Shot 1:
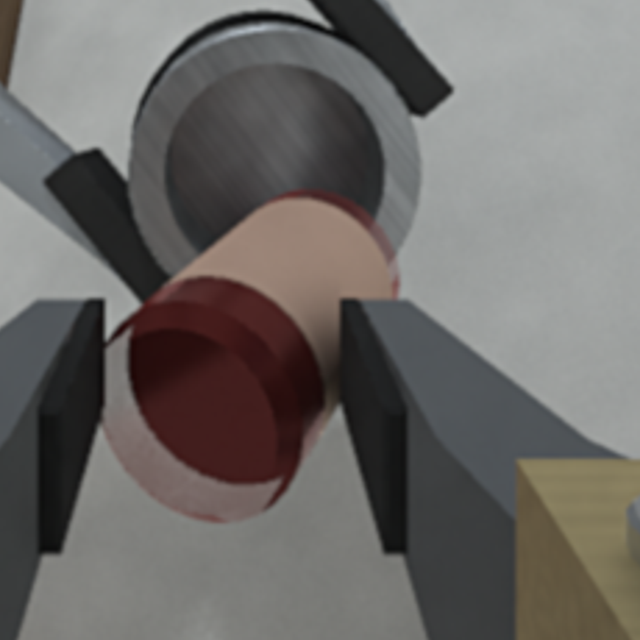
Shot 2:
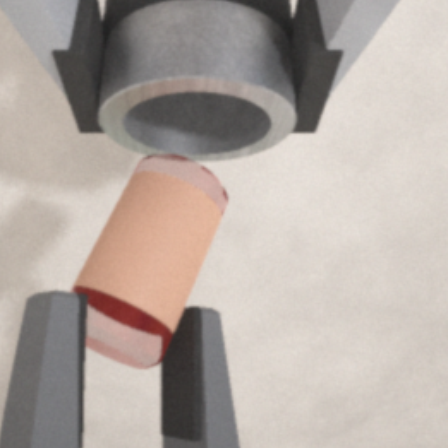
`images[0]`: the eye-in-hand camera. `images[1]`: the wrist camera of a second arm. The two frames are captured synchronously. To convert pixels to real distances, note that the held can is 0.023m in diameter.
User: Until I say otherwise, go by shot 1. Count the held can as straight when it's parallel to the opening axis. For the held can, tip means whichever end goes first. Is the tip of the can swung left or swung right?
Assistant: It's swung right.
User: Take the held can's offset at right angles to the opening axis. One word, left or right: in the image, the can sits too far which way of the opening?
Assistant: right
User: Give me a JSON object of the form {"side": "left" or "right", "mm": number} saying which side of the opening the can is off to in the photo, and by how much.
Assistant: {"side": "right", "mm": 6}
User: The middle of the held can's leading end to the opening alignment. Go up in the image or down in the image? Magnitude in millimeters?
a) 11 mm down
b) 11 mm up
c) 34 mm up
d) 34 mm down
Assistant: b
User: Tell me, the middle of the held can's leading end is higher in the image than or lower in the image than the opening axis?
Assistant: lower
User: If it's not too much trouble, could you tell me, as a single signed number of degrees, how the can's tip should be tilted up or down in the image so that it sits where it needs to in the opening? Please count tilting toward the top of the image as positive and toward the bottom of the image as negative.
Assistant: -5°
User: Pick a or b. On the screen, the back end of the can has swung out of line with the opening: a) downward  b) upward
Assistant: a
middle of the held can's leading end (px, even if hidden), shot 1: [321, 265]
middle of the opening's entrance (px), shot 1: [274, 173]
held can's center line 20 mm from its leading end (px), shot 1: [272, 322]
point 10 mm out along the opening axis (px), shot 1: [278, 187]
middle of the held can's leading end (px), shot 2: [185, 178]
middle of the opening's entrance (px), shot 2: [197, 127]
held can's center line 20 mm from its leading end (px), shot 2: [150, 250]
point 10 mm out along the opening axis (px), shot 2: [196, 169]
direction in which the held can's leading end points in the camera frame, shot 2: [0.36, -0.73, 0.58]
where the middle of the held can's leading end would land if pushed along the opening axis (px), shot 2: [185, 149]
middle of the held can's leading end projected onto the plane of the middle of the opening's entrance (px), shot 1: [316, 251]
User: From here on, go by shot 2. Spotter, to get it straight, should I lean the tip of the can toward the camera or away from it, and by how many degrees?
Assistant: Toward the camera, 11°
